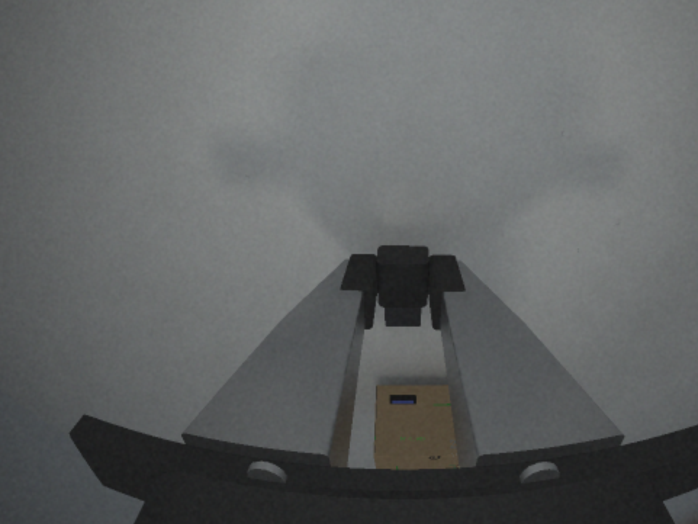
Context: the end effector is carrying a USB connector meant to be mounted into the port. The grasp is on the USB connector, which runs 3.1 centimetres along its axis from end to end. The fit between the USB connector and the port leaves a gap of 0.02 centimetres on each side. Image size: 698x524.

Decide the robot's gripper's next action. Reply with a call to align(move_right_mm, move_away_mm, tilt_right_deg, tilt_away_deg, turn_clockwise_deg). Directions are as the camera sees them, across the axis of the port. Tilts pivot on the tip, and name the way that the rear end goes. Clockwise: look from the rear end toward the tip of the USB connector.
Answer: align(0.0, 0.2, 0, 0, 0)
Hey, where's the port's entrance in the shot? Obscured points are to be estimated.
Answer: (403, 399)
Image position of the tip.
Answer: (402, 321)
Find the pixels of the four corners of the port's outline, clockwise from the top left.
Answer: (389, 394), (416, 395), (416, 404), (389, 404)
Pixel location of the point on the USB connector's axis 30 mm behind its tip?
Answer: (402, 257)
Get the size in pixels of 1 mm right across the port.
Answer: 2.2
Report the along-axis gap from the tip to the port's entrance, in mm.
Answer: 59.3 mm
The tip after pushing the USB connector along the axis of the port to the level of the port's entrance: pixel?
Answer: (403, 399)
